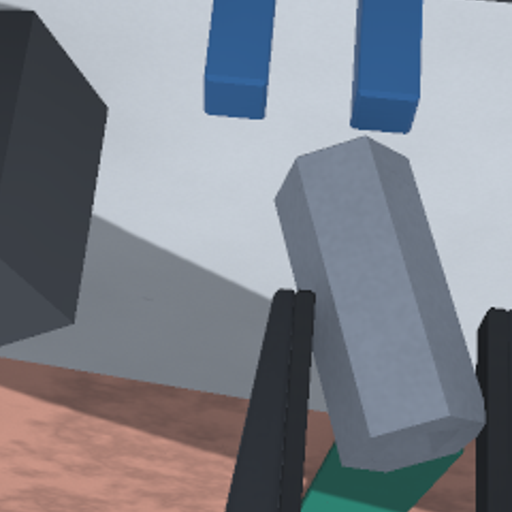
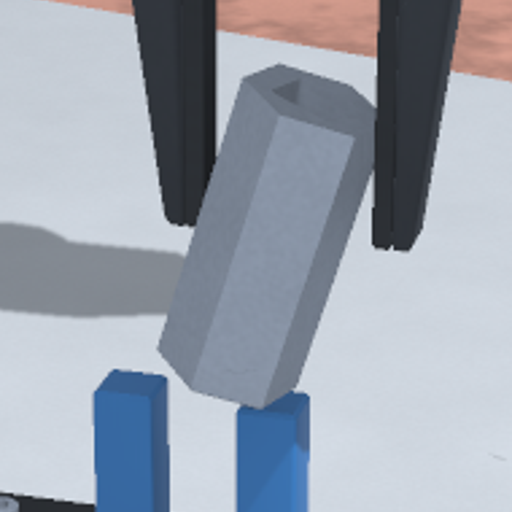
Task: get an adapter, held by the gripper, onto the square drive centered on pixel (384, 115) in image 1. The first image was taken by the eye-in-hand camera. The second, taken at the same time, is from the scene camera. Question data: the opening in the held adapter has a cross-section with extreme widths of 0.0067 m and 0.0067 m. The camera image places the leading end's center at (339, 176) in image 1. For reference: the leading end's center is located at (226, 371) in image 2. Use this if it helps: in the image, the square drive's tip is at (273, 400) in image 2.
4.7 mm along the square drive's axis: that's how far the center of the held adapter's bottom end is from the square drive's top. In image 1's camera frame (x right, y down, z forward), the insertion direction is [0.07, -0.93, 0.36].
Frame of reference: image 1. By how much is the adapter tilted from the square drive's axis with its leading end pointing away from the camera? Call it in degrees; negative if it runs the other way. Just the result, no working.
-1
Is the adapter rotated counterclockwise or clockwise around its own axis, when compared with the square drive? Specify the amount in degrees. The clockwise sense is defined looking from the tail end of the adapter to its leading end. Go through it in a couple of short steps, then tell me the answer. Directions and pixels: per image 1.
Across its leading end, its midline runs from (283, 177) to (393, 176)
Matched to the square drive, that would run from (281, 186) to (397, 167)
So it's rolled about 15° clockwise
So: Clockwise, 15 degrees
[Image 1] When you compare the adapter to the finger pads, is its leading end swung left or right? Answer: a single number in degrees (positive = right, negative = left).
-17
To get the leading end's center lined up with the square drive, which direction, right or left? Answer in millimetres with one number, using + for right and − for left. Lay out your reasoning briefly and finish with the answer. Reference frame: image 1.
Leading end at (339, 176), square drive at (384, 115)
Gap along the axis ≈ 4.7 mm
Pushed straight on, it lands at (342, 138)
Its miss has a component of 40.5 px left
Scale that way ≈ 9.7 px/mm
Offset = 40.5 / 9.7 = 4.2 mm
So: +4.2
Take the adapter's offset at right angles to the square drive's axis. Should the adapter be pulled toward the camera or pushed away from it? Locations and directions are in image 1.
pulled
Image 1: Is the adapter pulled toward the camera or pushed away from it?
pushed
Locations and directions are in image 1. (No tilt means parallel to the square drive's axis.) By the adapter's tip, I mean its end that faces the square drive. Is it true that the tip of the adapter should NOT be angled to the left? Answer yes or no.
yes
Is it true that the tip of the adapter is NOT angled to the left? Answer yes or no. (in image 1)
no
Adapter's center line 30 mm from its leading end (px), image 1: (415, 444)
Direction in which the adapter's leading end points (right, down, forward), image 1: [-0.22, -0.91, 0.35]
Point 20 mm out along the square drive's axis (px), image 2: (275, 215)
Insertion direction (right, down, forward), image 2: [-0.04, 0.87, 0.49]
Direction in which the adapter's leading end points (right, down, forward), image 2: [-0.32, 0.80, 0.51]
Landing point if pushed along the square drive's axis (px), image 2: (226, 414)
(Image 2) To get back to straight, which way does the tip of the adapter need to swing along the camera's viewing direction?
Toward the camera
